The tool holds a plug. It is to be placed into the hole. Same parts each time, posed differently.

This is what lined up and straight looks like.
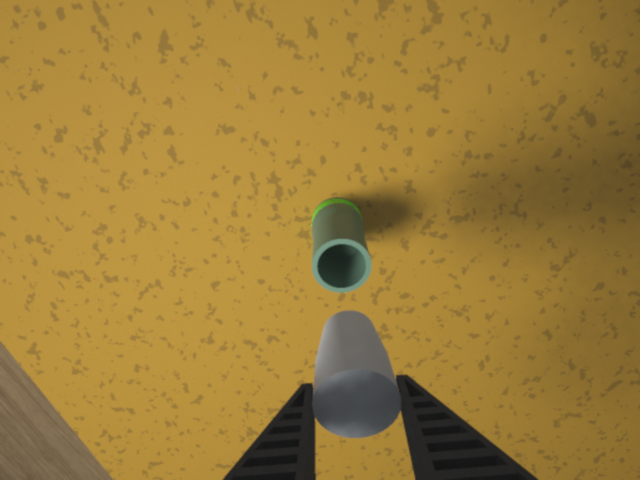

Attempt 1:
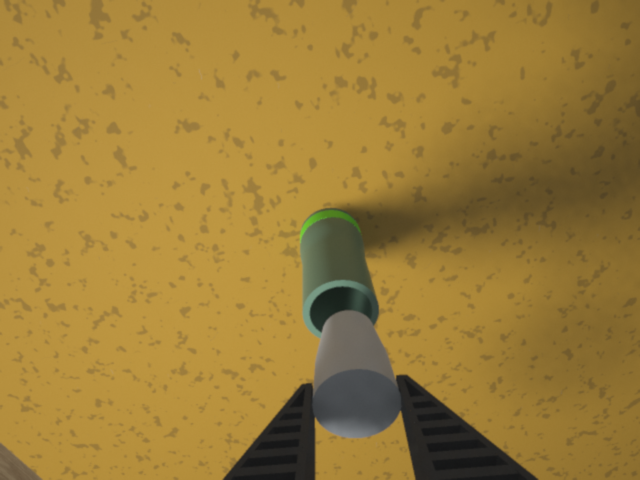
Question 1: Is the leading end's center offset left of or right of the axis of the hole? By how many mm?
2 mm right
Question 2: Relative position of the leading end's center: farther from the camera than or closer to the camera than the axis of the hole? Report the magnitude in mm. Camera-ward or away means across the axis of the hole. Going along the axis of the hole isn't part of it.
2 mm farther
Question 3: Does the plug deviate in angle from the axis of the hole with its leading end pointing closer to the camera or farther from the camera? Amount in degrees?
5° farther
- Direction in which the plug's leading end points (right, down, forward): [0.00, -0.37, 0.93]

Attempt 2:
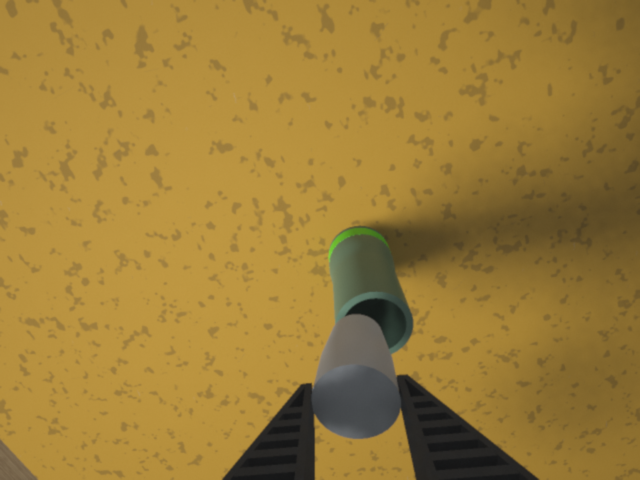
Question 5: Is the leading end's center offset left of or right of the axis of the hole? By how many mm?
8 mm left
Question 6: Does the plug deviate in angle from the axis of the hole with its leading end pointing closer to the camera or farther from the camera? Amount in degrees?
5° farther
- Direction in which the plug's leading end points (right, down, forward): [0.10, -0.30, 0.95]

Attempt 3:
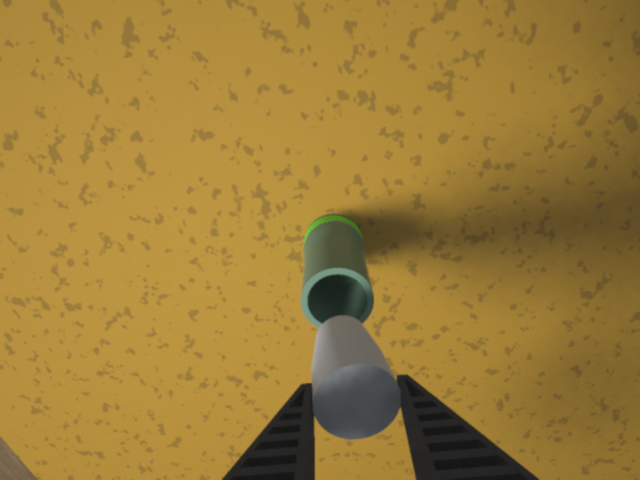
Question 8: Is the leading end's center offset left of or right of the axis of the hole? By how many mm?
1 mm right
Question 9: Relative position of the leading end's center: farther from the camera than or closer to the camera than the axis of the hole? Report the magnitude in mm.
7 mm farther
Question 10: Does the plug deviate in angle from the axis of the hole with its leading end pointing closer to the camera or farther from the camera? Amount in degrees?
4° farther
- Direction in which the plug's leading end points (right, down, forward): [-0.08, -0.29, 0.96]

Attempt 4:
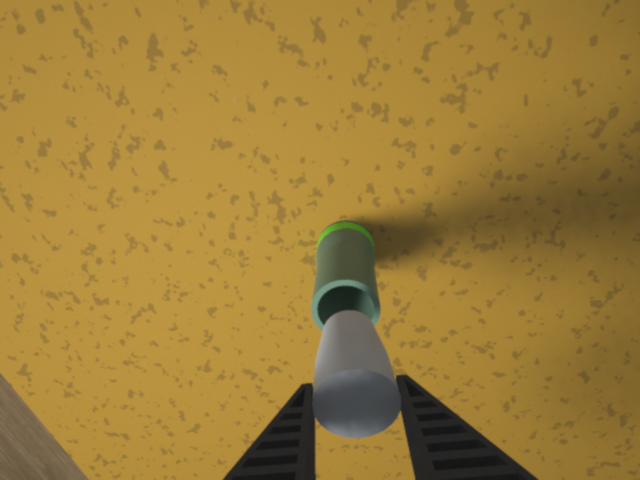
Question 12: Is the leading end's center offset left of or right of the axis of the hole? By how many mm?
1 mm right
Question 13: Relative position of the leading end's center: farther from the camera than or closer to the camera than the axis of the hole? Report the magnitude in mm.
6 mm closer
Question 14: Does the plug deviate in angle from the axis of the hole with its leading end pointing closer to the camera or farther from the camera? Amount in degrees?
1° farther
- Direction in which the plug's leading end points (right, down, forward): [0.00, -0.37, 0.93]
